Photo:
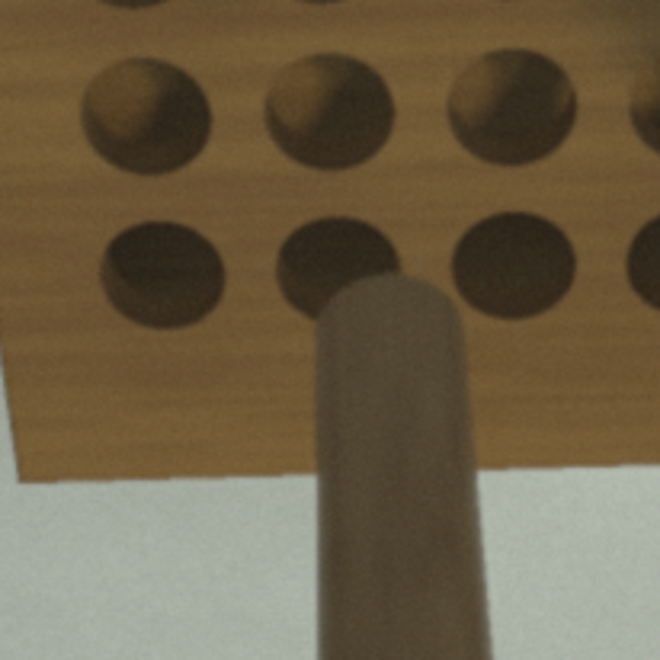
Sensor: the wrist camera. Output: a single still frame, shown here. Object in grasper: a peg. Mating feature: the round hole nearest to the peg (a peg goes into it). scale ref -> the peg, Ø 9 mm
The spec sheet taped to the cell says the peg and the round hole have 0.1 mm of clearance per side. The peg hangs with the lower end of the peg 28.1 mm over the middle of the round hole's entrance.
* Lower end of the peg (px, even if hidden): [389, 329]
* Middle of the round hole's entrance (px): [329, 112]
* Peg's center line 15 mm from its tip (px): [397, 487]
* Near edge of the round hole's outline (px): [330, 52]
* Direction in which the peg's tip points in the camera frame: [-0.06, -0.63, 0.78]
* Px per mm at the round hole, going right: 14.4
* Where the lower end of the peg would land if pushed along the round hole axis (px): [391, 119]
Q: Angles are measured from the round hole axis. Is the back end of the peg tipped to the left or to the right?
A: right
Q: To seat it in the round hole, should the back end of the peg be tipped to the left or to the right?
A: left
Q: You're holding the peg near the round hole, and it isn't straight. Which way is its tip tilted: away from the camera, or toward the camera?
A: toward
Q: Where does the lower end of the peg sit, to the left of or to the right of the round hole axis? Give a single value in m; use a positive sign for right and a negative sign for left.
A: 0.004
